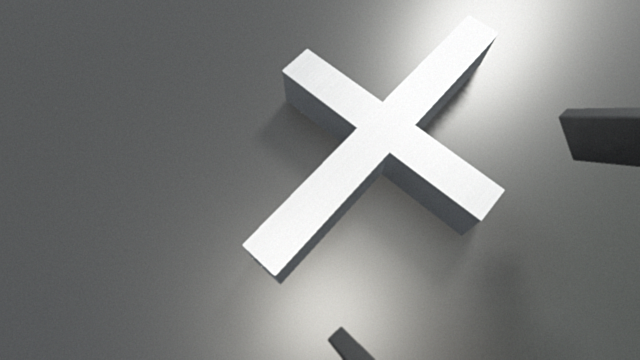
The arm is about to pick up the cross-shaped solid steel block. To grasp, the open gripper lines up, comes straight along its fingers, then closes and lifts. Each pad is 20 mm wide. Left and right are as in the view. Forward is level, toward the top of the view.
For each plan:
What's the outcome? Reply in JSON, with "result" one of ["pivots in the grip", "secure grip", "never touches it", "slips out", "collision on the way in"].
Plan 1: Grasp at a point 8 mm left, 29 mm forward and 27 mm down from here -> {"result": "secure grip"}
